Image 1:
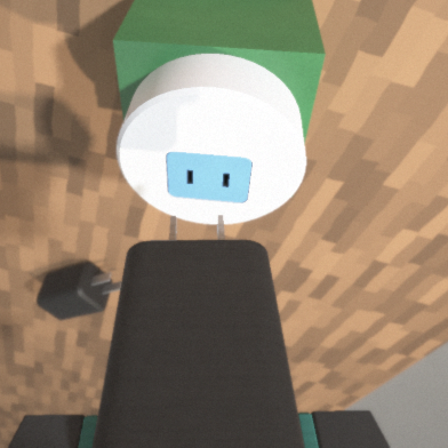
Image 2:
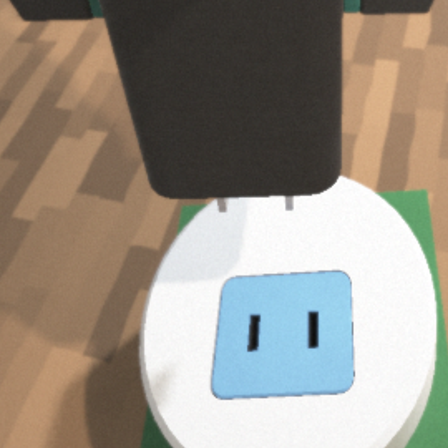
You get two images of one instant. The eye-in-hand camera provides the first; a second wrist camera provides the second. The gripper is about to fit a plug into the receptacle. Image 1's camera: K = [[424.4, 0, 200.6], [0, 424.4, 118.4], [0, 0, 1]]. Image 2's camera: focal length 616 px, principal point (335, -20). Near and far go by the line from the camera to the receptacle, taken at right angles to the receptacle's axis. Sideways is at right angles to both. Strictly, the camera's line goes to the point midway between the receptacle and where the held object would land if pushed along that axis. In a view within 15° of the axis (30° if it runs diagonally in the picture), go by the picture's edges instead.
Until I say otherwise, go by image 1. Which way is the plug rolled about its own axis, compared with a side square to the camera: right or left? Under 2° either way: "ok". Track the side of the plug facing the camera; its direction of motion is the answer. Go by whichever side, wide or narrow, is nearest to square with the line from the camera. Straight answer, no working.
ok
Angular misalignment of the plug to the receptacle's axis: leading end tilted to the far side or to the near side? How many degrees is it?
9.0° to the far side
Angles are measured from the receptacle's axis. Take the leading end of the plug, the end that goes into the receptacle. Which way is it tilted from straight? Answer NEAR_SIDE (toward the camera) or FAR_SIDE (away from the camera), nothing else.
FAR_SIDE
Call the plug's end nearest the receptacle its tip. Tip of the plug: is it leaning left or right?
Left.
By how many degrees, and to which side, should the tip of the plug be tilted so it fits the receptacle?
5.7° to the right
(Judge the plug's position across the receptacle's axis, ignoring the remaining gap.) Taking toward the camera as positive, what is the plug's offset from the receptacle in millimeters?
14.5 mm
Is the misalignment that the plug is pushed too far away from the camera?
No
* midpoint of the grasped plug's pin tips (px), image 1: (197, 222)
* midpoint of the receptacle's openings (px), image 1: (207, 178)
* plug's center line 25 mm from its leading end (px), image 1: (197, 303)
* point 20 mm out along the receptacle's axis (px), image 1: (202, 225)
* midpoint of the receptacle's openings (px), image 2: (283, 330)
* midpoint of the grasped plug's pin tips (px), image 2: (257, 198)
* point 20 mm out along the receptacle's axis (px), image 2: (266, 296)
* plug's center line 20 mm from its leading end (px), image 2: (249, 128)
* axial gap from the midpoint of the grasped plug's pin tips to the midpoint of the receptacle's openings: 3.01 cm
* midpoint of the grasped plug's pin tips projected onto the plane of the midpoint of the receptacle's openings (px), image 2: (283, 260)
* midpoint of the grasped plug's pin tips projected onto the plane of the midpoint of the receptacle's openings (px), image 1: (206, 148)
